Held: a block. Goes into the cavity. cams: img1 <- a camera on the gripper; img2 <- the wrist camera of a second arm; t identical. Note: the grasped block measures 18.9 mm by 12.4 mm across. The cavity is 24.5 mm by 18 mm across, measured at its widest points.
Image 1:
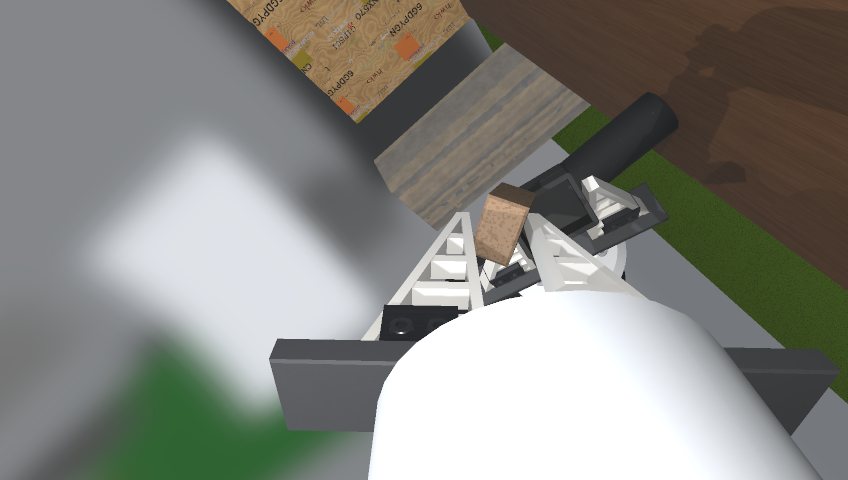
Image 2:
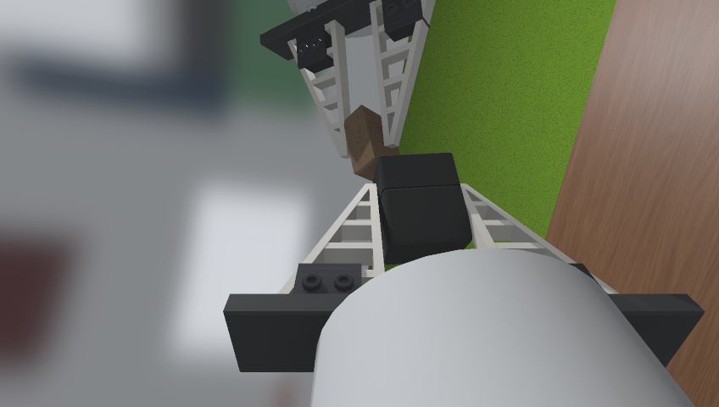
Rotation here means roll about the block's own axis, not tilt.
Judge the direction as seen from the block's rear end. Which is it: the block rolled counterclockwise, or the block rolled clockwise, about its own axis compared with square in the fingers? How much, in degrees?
clockwise, 15.8°
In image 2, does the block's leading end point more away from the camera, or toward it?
toward
